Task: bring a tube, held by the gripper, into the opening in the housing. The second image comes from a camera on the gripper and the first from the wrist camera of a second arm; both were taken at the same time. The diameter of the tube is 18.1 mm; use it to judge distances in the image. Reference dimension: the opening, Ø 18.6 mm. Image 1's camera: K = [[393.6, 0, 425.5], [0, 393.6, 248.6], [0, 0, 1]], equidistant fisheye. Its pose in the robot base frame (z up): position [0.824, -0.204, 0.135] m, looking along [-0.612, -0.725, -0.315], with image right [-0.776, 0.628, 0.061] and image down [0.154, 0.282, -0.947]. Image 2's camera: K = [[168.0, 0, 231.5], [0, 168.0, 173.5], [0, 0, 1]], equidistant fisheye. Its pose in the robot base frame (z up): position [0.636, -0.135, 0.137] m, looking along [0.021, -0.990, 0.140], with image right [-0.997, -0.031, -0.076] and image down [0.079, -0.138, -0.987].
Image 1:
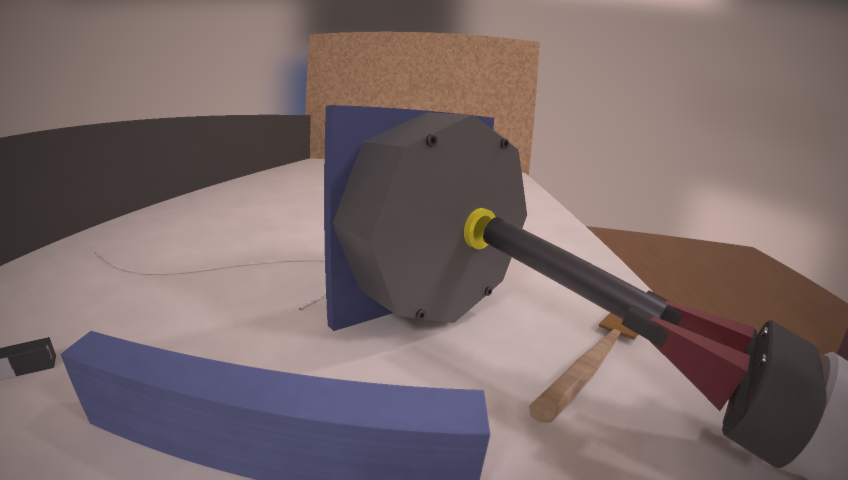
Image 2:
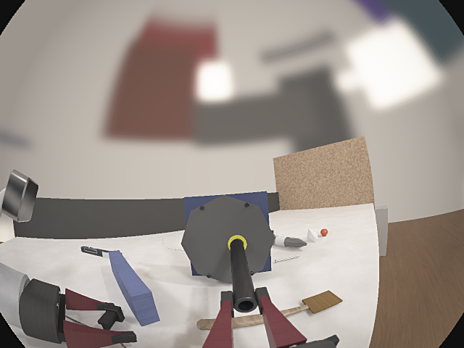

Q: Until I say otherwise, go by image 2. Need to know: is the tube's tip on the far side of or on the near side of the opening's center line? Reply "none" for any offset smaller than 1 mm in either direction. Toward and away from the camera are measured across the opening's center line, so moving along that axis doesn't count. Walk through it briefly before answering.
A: Image 2: tip at (236, 245), opening at (237, 244)
Image 1: tip at (492, 230), opening at (483, 229)
Let g be the gap along the axis, d the offset away from image 2's camera, and s the offset to the right in image 2
s ≈ -0.9 mm
In image 2 it looks 0.7 mm out along the axis: 0.28 g + 0.96 d + 0.01 s = 0.7
In image 1 it looks 5.8 mm out along the axis: 0.78 g + 0.2 d + 0.59 s = 5.8
Solving: g = 8.6 mm, d = -1.8 mm
Answer: near side
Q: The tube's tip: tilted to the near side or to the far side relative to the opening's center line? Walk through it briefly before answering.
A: Tip at (236, 245)
50 mm back along its center line: (239, 264)
If it were straight, that would be at (237, 258)
The difference has a component of 6.3 px to the far side
At about 0.84 px/mm, that's 6.3 / 0.84 = 7.5 mm
Its tail end leans asin(7.5 / 50) = 9° that way, so its tip points to the near side
Answer: near side
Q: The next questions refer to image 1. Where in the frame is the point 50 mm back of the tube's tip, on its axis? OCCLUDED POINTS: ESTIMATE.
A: (559, 265)
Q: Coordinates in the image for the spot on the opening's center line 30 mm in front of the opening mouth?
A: (520, 242)
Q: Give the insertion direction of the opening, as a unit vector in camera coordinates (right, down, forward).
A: [-0.65, -0.28, 0.71]
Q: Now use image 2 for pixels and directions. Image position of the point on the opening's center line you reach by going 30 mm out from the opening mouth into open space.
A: (237, 251)
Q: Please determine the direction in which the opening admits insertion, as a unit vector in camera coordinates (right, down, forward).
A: [0.01, 0.14, 0.99]
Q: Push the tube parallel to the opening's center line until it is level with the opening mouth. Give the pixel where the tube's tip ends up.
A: (236, 243)
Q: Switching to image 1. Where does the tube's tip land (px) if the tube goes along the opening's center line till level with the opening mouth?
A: (482, 227)
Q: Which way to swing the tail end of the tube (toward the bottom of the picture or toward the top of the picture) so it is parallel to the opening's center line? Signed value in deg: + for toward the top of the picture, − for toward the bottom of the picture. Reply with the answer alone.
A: 8
